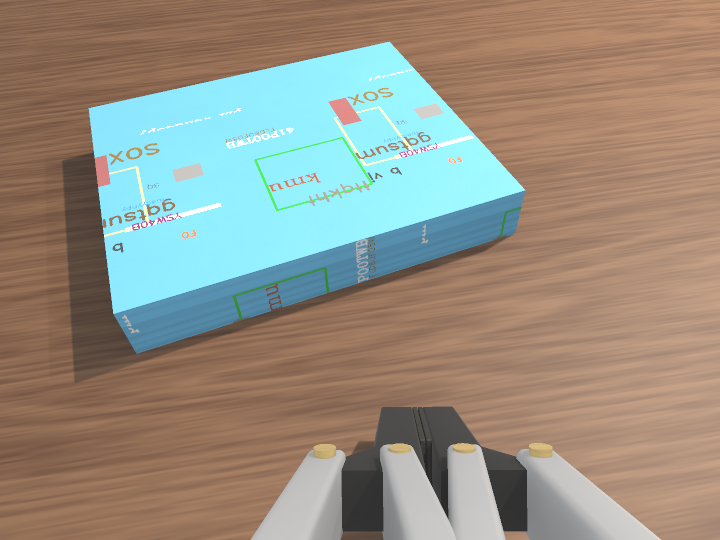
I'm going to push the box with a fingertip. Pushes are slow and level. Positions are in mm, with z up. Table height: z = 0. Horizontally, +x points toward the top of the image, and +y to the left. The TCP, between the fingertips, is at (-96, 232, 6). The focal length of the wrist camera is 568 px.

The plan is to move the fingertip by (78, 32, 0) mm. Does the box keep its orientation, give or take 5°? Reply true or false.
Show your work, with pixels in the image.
The push goes from (417, 428) to (317, 233).
In the image, it goes mostly up.
The center of mass is at (288, 166). Projected to the push's height, it's at (289, 176).
The push's line passes through the center of mass.
Pushing up, through the center of mass, slides it with almost no turn.
Answer: true

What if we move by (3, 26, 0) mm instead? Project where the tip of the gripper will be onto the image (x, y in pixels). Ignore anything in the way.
(324, 420)
